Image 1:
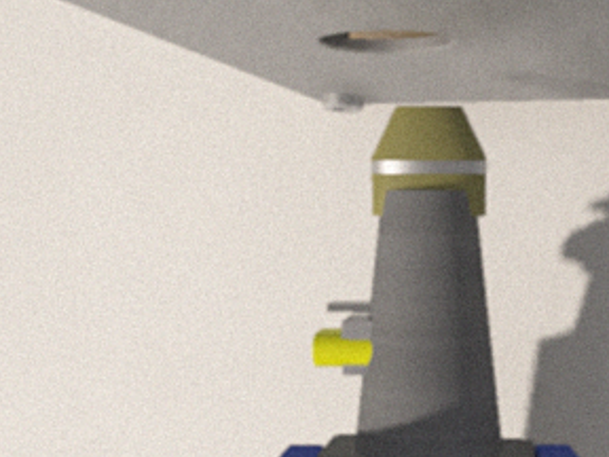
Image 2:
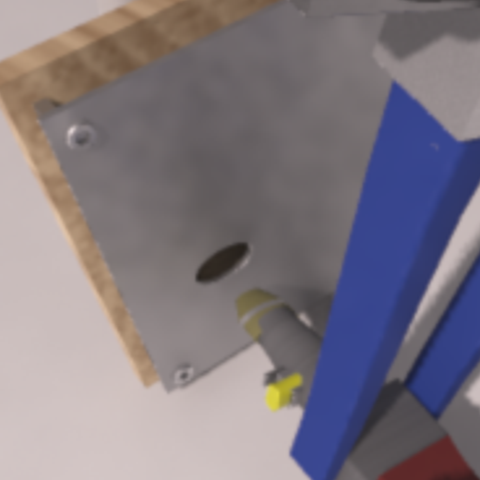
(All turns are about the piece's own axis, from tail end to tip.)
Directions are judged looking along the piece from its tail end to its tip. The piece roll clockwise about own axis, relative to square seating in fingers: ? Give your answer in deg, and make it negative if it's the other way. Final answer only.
-6.1
